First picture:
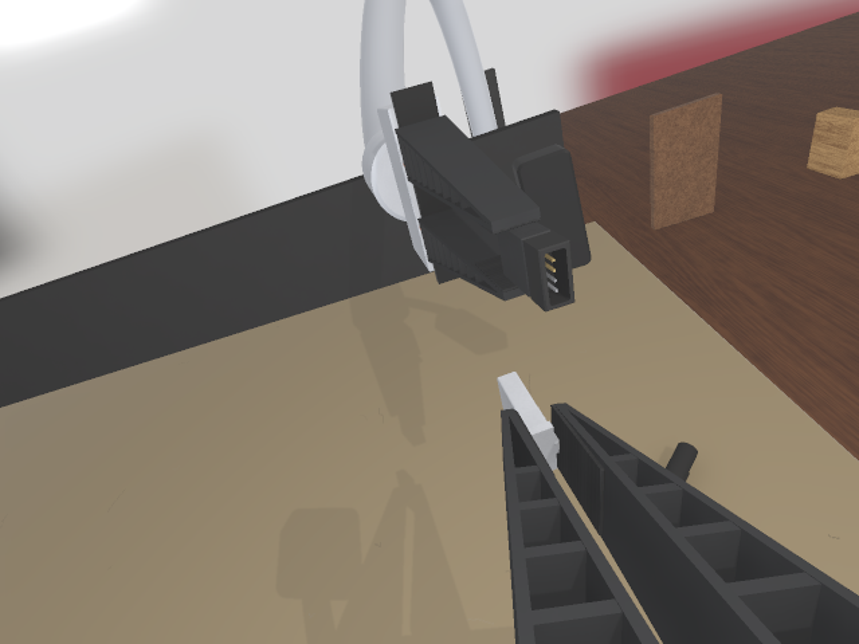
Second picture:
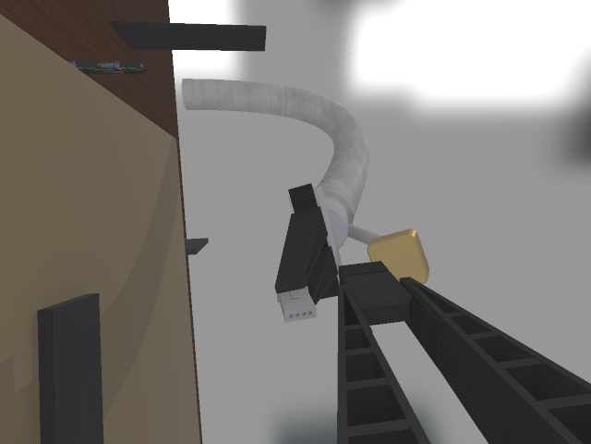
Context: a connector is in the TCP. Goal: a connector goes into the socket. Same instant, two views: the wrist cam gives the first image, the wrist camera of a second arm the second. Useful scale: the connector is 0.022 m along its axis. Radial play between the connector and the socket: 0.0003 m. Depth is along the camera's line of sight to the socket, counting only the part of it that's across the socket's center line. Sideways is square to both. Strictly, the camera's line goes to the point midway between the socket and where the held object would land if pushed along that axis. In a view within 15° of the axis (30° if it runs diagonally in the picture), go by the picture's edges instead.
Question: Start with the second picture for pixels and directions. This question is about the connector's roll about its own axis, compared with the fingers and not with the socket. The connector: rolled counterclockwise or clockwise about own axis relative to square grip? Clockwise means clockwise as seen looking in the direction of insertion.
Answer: Counterclockwise
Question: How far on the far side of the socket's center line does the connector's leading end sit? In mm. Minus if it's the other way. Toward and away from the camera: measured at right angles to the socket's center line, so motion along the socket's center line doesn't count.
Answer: 13.4
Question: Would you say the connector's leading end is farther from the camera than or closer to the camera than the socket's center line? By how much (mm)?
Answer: 13.4 mm farther
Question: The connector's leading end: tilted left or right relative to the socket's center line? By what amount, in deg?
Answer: 7.5 deg right
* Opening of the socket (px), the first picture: [557, 277]
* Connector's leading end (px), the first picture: [509, 392]
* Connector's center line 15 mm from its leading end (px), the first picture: [532, 432]
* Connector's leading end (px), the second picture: [300, 314]
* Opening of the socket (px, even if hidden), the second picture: [359, 272]
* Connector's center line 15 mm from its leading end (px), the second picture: [294, 299]
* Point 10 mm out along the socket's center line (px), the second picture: [354, 263]
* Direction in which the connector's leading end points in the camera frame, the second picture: [0.19, 0.23, -0.95]
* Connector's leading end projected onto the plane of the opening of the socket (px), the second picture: [301, 320]
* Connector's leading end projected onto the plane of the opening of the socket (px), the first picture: [502, 382]
